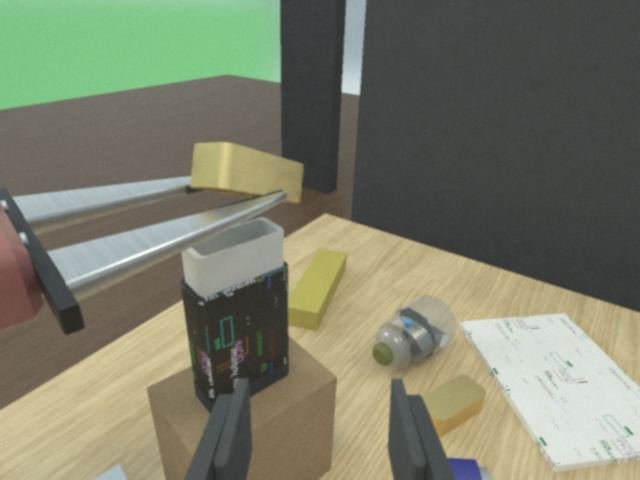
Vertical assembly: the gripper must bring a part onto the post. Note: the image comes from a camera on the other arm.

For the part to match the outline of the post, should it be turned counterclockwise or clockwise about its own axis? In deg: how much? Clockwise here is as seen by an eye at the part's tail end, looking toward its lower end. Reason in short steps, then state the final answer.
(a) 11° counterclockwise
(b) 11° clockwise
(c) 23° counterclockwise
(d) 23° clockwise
Across its lower end, its midline runs from [203, 187] to [285, 202]
Matched to the post, that would run from [196, 187] to [292, 202]
So it's rolled about 11° counterclockwise
Final answer: b

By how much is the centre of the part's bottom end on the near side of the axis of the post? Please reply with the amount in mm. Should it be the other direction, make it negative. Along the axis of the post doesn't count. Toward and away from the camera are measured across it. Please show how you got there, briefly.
Lower end at [248, 195], post at [233, 236]
Gap along the axis ≈ 21.7 mm
Pushed straight on, it lands at [250, 233]
Its miss has a component of 1.8 px to the far side
Scale that way ≈ 0.89 px/mm
Offset = 1.8 / 0.89 = 2.0 mm
Final answer: -2.0

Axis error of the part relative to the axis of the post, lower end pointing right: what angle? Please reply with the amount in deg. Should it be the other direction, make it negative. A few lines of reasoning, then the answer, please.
Lower end at [248, 195]
20 mm back along its center line: [252, 155]
If it were straight, that would be at [246, 156]
The difference has a component of 6.5 px right
At about 2.06 px/mm, that's 6.5 / 2.06 = 3.2 mm
Its tail end leans asin(3.2 / 20) = 9° that way, so its lower end points left
Final answer: -9

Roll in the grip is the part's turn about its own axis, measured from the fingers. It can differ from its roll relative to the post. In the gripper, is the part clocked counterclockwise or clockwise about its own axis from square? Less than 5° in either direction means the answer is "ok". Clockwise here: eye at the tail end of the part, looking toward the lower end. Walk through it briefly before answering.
Across its lower end, its midline runs from [203, 187] to [285, 202]
Square in the fingers, that would run from [198, 187] to [290, 202]
So it's rolled about 8° counterclockwise
Final answer: Counterclockwise

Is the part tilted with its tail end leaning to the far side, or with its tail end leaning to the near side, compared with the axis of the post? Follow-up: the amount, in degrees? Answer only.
26° to the far side

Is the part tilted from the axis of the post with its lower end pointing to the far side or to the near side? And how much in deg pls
26° to the near side

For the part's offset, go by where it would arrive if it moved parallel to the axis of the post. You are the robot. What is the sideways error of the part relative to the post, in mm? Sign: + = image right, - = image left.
+8.6 mm

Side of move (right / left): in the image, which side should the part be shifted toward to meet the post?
Left
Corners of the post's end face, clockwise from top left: [178, 243], [263, 216], [285, 230], [198, 260]
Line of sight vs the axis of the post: 62°
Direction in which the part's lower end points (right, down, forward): [-0.10, 0.99, 0.02]
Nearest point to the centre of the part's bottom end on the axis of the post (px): [231, 197]
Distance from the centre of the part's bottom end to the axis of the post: 8.9 mm
